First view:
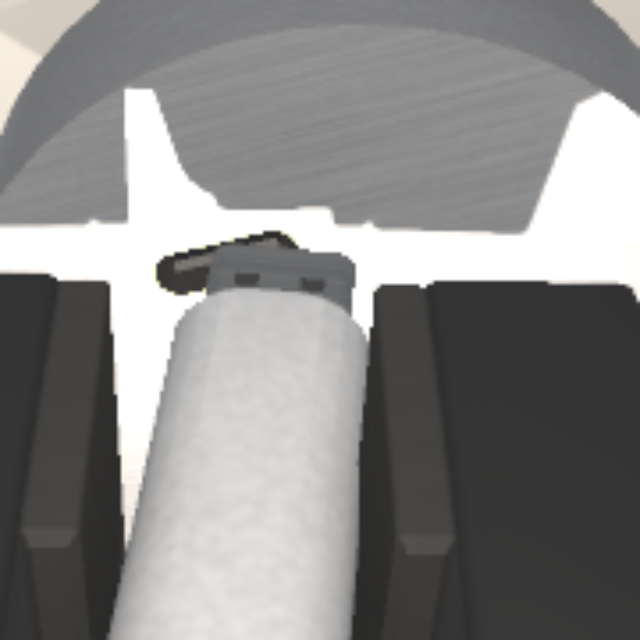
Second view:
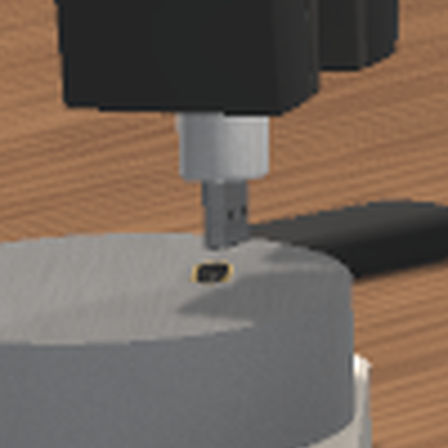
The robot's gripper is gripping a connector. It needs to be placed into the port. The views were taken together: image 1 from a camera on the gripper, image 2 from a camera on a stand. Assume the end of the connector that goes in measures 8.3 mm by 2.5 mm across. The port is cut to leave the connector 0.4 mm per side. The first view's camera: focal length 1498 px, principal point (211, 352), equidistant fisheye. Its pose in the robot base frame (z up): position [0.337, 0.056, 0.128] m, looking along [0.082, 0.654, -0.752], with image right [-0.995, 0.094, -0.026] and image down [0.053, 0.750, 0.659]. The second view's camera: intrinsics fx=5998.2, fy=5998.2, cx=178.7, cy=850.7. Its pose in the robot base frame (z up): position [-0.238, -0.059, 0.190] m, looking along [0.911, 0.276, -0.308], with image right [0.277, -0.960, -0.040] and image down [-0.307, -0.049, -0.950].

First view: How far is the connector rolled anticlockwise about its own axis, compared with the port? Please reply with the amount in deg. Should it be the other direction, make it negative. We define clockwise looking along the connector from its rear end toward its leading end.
-18

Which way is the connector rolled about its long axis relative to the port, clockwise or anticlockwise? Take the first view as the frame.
clockwise

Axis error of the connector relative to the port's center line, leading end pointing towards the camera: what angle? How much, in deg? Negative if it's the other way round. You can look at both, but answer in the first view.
2

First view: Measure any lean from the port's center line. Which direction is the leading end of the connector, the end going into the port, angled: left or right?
right

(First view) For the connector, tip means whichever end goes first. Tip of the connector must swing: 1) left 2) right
1

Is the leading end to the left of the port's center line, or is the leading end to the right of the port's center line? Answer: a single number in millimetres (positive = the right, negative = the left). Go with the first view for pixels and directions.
3

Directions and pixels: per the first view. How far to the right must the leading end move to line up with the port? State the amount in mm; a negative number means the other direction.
-3

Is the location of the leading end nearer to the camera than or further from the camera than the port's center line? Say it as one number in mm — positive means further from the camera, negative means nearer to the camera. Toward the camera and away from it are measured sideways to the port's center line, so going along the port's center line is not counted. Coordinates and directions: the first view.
-3

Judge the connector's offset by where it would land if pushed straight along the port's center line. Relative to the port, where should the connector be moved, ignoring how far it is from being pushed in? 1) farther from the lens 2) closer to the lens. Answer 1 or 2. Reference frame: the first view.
1

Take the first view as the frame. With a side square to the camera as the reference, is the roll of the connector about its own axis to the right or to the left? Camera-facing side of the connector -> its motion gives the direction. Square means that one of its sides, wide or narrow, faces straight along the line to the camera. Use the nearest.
left
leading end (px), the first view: (284, 261)
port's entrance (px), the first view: (226, 262)
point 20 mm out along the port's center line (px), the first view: (218, 505)
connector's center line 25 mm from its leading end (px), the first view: (234, 609)
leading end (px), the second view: (226, 245)
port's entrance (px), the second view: (212, 273)
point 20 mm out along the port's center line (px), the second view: (204, 80)
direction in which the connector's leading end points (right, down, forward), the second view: [0.03, 0.98, 0.21]
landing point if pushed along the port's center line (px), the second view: (228, 281)
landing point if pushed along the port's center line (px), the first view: (283, 223)

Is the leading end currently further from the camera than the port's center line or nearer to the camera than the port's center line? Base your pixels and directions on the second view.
nearer

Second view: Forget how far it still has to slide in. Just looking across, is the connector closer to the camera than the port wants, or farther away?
closer
